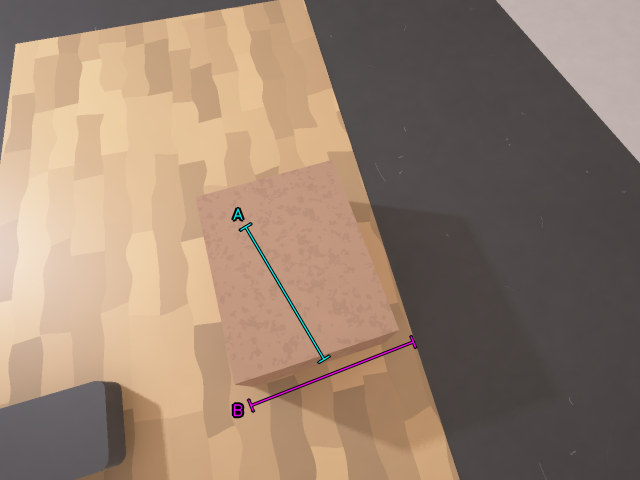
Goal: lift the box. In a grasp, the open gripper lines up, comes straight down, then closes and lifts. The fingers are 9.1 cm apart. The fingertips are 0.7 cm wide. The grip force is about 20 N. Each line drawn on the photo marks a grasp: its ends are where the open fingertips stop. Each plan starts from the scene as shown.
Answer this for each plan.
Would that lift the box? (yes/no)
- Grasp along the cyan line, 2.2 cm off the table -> no
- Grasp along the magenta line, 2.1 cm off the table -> no
